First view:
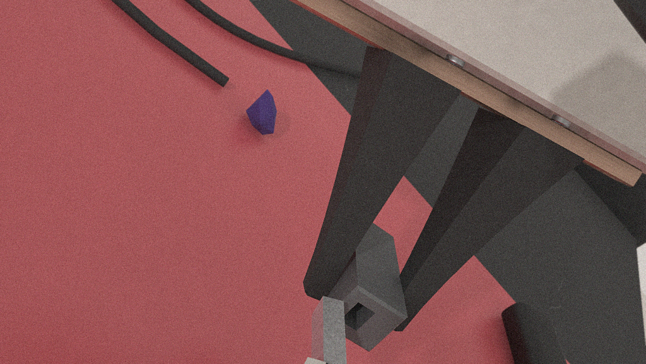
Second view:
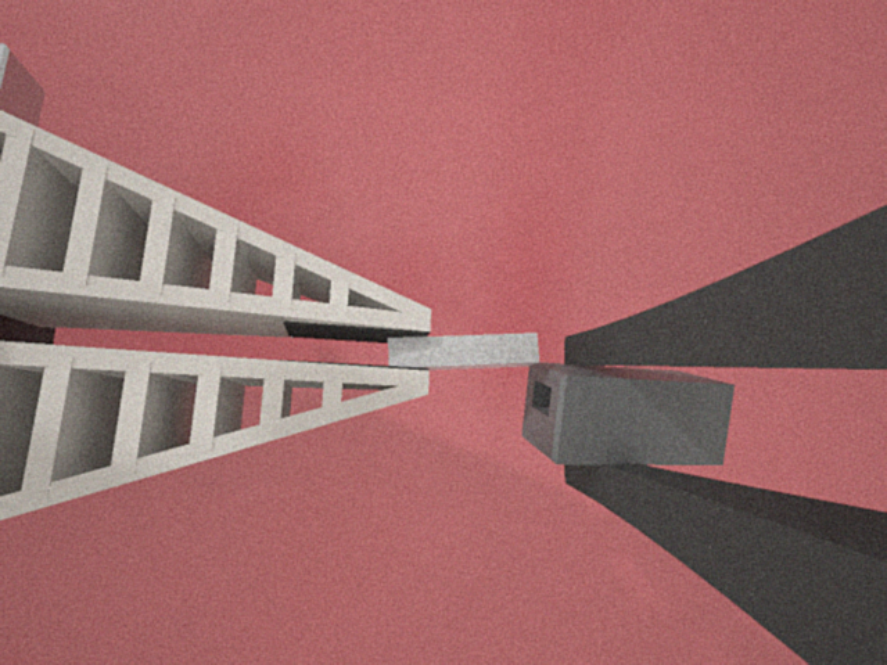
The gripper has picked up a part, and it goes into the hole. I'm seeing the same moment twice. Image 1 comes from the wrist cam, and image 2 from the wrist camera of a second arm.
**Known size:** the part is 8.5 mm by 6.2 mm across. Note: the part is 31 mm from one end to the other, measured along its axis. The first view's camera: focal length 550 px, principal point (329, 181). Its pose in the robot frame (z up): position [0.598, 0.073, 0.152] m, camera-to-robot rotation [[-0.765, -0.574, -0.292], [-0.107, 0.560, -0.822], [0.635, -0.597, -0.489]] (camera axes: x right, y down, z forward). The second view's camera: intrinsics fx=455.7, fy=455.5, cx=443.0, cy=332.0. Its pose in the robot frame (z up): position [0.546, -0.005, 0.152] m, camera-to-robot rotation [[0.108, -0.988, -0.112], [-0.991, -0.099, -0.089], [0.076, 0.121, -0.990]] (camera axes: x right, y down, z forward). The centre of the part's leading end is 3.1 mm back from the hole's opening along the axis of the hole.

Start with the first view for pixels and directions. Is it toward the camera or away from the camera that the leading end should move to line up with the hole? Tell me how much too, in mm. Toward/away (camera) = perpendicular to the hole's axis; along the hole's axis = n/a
6 mm away
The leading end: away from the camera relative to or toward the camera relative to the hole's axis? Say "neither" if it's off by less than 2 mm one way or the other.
toward
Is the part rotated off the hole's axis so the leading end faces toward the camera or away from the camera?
toward
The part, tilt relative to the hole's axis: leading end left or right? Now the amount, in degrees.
1° left
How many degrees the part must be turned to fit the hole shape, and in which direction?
16° clockwise
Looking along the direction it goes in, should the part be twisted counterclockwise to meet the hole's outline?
No.
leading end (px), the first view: (327, 308)
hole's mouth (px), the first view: (357, 316)
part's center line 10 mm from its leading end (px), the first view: (328, 337)
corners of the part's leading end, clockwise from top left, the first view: (322, 295), (343, 301), (332, 319), (311, 314)
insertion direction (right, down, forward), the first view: [0.00, -0.47, 0.88]
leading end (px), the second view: (532, 350)
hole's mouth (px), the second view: (541, 397)
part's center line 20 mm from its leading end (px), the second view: (442, 353)
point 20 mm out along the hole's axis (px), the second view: (454, 394)
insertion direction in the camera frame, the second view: [0.97, 0.07, 0.24]
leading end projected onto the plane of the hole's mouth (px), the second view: (545, 351)
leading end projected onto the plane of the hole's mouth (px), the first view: (327, 300)
